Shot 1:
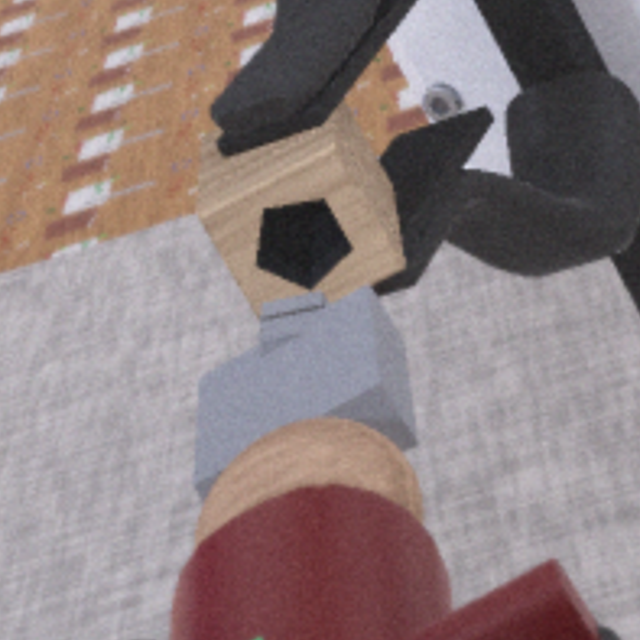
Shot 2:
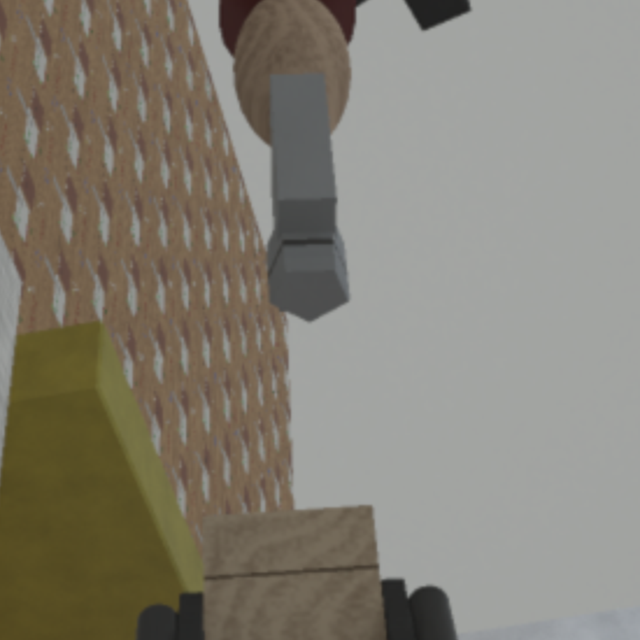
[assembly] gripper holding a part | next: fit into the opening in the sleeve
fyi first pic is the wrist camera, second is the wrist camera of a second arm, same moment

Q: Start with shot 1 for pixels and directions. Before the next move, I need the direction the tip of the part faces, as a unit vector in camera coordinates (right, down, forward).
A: [-0.08, -0.33, 0.94]
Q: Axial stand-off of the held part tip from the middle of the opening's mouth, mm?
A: 31 mm
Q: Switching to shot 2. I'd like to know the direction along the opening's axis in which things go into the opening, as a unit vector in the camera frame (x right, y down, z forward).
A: [0.07, 0.68, -0.73]
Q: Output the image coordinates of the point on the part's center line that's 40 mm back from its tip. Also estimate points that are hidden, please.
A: (289, 45)
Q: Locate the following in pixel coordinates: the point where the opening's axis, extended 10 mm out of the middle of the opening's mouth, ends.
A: (285, 469)
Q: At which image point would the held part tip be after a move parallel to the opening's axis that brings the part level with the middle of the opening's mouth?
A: (330, 548)
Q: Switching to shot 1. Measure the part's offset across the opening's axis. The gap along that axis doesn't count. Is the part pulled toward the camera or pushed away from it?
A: pulled
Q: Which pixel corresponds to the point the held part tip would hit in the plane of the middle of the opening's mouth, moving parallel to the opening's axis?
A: (295, 206)
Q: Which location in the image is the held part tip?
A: (300, 332)
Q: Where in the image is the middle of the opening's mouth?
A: (301, 242)
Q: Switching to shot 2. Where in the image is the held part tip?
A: (310, 294)
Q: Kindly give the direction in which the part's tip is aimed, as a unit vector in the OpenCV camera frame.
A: [0.07, 0.68, -0.73]
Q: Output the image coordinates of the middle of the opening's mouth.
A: (290, 560)
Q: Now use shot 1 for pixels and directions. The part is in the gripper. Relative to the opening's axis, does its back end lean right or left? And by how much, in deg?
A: 0 degrees
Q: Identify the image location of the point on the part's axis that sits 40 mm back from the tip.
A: (310, 563)
